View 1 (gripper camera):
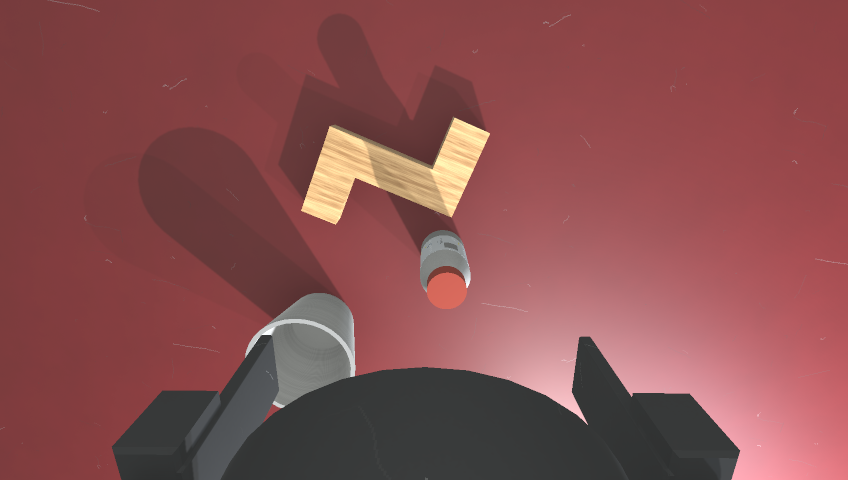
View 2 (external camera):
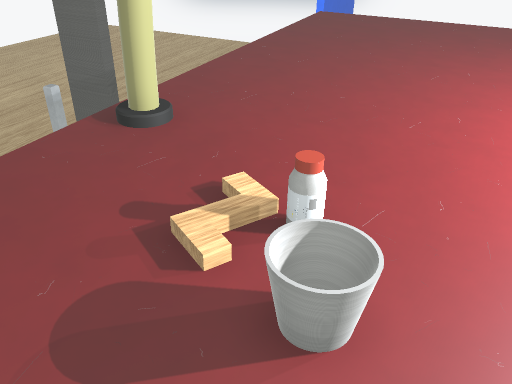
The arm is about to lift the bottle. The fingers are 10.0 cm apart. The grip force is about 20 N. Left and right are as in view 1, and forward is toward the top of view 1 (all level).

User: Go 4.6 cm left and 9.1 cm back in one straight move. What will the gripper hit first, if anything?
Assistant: Nothing
